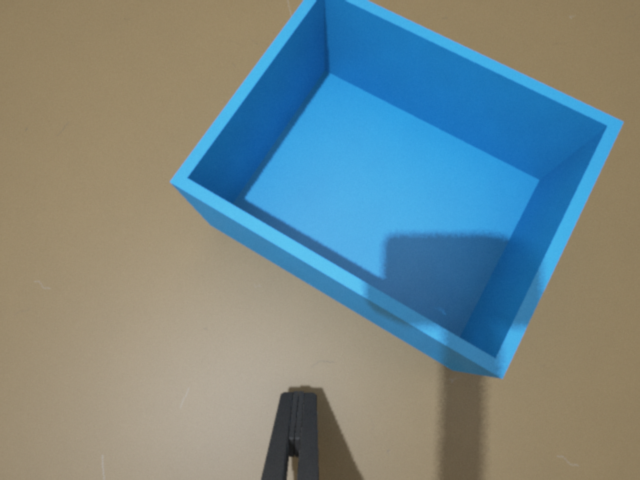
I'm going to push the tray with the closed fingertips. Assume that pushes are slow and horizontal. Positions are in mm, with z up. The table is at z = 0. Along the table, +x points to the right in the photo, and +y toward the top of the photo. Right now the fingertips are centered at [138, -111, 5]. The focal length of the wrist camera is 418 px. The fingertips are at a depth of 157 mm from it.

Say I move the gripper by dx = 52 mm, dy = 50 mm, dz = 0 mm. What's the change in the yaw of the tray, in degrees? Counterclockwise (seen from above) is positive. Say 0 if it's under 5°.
22
